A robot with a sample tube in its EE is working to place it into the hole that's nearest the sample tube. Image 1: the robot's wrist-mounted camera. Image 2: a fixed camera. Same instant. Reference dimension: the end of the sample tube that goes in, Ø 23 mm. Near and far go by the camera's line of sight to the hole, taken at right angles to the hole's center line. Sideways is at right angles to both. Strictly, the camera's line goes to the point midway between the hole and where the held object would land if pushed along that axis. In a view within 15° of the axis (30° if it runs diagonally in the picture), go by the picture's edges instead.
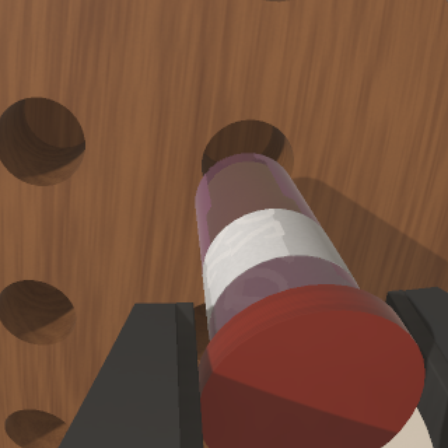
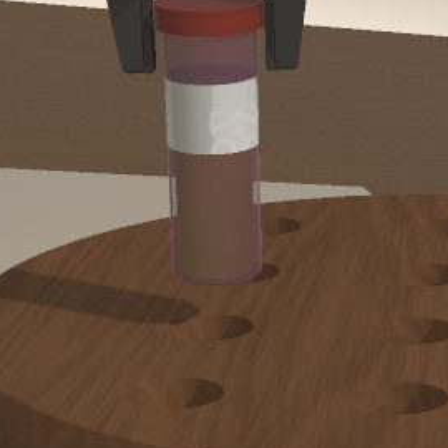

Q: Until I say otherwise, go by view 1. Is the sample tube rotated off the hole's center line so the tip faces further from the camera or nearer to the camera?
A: further

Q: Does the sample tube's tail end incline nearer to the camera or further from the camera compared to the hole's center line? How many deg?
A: 3° nearer

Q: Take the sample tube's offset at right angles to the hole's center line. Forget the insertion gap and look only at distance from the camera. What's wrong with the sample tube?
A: Too far from the camera.

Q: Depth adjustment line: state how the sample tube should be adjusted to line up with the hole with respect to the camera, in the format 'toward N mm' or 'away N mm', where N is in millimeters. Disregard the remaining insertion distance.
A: toward 3 mm

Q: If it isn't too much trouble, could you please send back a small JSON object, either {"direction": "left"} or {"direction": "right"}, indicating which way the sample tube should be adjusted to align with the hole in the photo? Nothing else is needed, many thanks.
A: {"direction": "right"}

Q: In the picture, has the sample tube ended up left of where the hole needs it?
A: Yes
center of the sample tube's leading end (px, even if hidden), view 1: x=245, y=199
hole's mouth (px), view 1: x=248, y=164
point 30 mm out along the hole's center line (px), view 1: x=267, y=216
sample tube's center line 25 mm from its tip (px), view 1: x=261, y=246
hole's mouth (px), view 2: x=209, y=327
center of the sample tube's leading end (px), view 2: x=217, y=273
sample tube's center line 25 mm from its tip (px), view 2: x=214, y=179
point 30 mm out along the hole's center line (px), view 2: x=205, y=213
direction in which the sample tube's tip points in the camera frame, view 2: [0.02, 0.92, 0.39]
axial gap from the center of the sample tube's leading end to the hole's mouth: 13 mm
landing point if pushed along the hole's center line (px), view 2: x=218, y=323
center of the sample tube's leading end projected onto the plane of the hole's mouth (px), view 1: x=238, y=178
